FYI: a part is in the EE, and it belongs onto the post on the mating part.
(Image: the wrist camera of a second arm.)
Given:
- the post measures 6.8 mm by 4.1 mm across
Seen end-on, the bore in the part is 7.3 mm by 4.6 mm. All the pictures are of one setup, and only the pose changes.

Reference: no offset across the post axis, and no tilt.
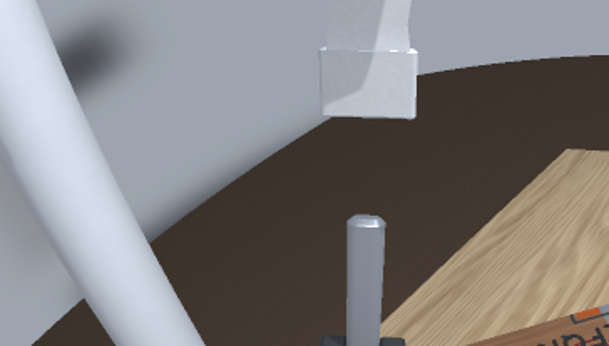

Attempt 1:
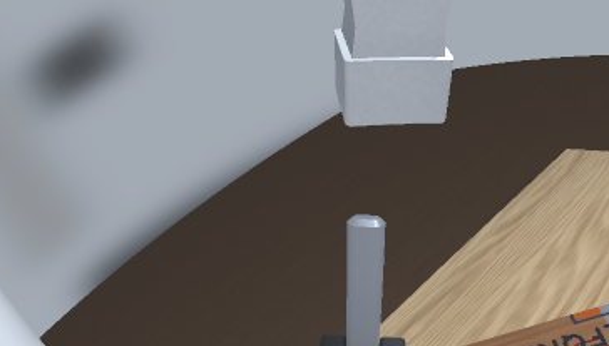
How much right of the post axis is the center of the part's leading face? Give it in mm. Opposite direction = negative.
3.2
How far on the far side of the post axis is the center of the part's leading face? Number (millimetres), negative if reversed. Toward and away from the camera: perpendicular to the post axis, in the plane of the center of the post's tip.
-6.7
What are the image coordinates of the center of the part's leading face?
x=388, y=104
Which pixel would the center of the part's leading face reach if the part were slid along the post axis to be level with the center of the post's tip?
x=384, y=232

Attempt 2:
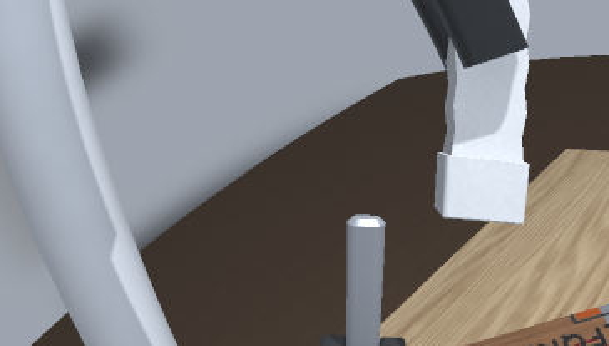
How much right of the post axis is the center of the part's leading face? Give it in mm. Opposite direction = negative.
19.6
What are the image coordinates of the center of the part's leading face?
x=477, y=215
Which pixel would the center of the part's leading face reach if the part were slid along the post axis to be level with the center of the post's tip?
x=476, y=221

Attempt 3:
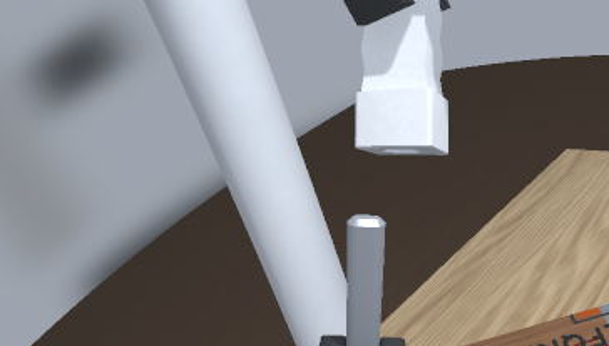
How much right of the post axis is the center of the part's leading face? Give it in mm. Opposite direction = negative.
6.1
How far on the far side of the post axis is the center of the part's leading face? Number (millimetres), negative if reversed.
8.9
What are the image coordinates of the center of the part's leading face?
x=402, y=151
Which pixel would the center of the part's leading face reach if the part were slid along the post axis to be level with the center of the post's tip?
x=400, y=201

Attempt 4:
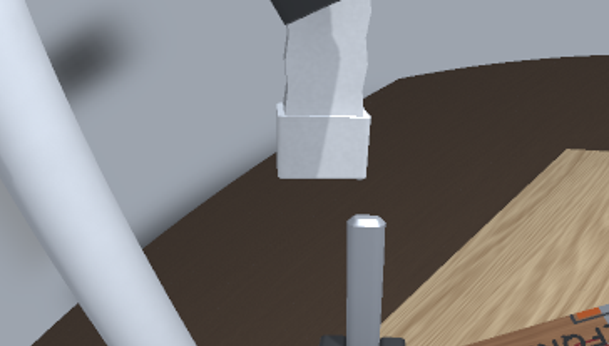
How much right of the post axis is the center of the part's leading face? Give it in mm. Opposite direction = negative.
-8.1
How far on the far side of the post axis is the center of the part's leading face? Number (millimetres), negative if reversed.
1.3
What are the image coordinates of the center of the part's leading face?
x=319, y=168
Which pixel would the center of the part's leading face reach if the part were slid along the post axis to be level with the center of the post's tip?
x=320, y=214

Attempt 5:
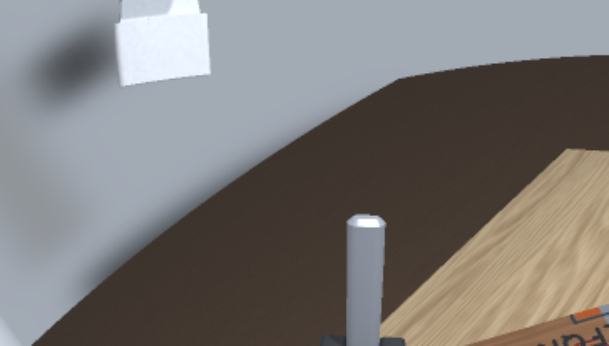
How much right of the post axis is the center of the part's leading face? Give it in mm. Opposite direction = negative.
-32.9
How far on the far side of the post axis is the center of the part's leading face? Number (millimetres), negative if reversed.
5.2
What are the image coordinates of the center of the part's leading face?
x=162, y=81
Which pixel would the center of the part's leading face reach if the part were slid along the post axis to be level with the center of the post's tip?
x=182, y=221
